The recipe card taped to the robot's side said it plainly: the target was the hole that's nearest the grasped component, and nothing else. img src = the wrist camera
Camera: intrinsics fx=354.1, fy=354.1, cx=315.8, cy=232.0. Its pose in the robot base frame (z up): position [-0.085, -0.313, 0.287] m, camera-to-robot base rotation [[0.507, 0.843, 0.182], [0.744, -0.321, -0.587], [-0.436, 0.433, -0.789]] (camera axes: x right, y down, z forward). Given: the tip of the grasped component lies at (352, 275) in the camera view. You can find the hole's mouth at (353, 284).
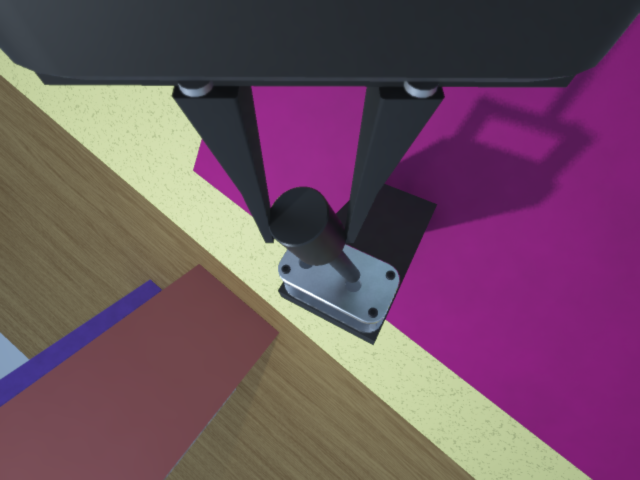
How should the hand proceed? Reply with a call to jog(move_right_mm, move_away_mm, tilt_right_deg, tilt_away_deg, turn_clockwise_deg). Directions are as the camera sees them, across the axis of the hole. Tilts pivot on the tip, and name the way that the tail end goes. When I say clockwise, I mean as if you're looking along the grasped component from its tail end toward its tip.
jog(0.6, -3.9, 13, 7, 0)
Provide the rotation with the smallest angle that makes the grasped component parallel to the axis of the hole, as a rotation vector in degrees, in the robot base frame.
[-12, -4, -8]
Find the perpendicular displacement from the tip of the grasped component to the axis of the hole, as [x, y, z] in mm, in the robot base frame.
[2.7, 0.0, 2.8]
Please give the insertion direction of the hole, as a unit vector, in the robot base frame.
[0.57, -0.61, -0.54]
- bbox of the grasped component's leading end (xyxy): [346, 268, 359, 281]
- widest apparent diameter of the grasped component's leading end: 14 px
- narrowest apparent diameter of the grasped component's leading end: 13 px
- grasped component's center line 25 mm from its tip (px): (340, 261)
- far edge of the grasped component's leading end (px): (353, 268)
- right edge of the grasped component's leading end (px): (359, 275)
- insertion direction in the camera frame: [0.07, 0.44, 0.89]
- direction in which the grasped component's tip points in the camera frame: [0.31, 0.34, 0.89]
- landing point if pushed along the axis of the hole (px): (352, 276)
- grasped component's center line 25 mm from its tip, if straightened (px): (354, 255)
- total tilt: 15°
